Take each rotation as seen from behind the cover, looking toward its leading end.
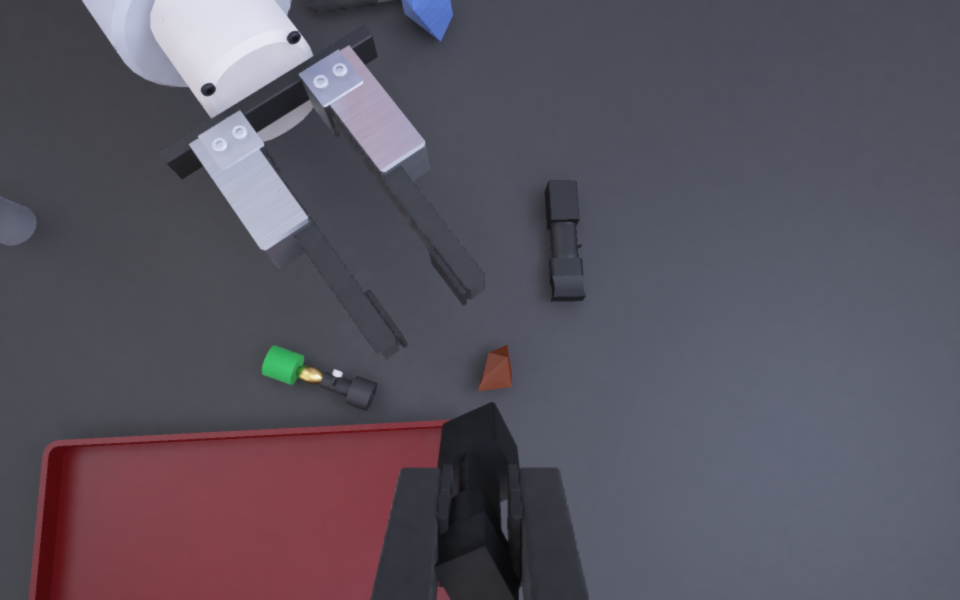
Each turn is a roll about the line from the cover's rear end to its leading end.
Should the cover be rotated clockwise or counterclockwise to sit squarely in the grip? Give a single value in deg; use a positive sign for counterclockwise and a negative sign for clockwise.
-26
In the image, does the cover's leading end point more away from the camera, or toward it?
Away
